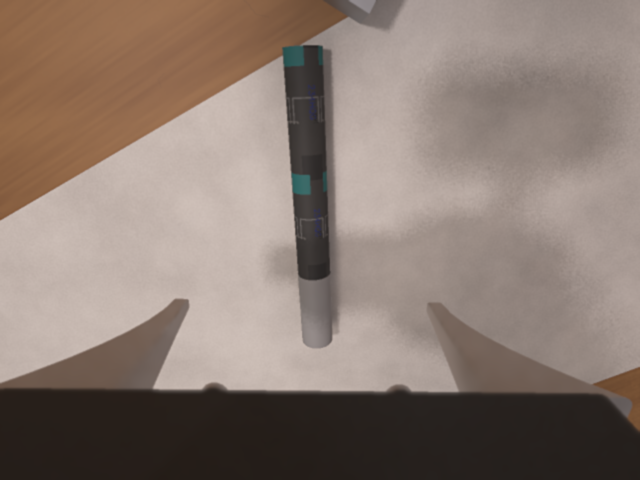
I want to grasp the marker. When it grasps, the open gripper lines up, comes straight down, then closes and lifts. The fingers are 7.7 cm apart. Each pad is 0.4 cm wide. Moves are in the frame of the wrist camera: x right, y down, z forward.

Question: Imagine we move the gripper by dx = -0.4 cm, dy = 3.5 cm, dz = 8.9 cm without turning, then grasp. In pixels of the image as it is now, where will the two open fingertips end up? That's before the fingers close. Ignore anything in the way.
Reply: (237, 340) and (376, 341)

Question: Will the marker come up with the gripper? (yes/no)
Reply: no

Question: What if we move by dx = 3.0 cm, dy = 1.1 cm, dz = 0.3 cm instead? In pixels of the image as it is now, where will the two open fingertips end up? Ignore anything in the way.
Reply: (283, 335) and (513, 338)

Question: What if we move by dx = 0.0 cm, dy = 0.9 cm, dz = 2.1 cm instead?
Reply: (208, 316) and (411, 319)

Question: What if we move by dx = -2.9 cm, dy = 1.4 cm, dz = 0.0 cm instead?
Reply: (99, 348) and (338, 351)

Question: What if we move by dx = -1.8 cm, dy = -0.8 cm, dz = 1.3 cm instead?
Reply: (150, 274) and (366, 277)

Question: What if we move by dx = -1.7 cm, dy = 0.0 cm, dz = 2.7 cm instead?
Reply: (169, 291) and (364, 295)

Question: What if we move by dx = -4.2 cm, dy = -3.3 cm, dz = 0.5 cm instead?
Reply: (68, 202) and (299, 207)

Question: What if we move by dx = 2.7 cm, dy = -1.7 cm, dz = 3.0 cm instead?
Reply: (283, 248) and (473, 252)

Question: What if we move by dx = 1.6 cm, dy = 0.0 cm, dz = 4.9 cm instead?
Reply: (262, 285) and (432, 288)
